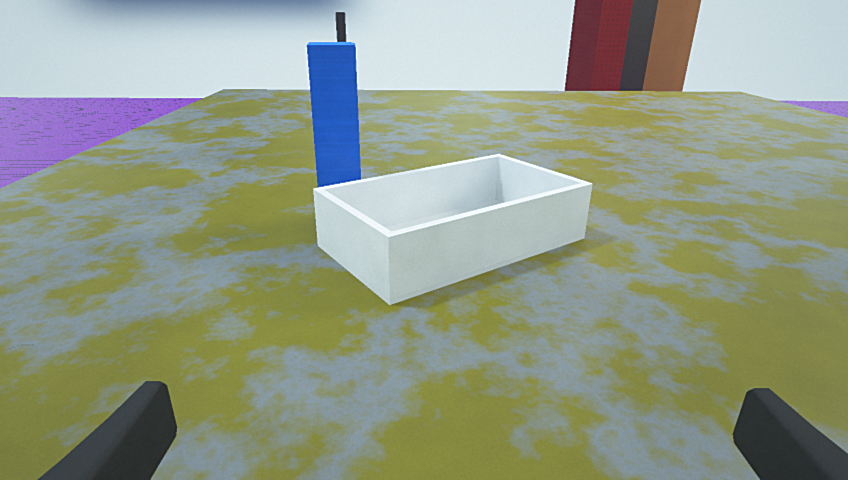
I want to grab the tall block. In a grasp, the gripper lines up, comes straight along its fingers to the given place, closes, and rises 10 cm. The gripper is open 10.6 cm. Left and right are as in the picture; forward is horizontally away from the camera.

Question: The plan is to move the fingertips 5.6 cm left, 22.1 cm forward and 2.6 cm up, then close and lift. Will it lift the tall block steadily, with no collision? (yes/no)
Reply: yes
